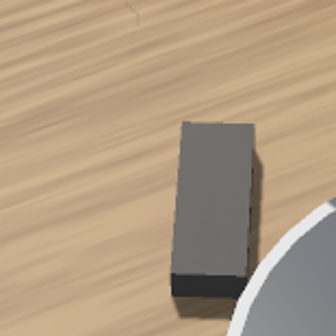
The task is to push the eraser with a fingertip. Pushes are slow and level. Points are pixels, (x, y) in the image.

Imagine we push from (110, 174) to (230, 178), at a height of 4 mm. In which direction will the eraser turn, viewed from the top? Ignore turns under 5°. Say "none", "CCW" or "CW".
CW
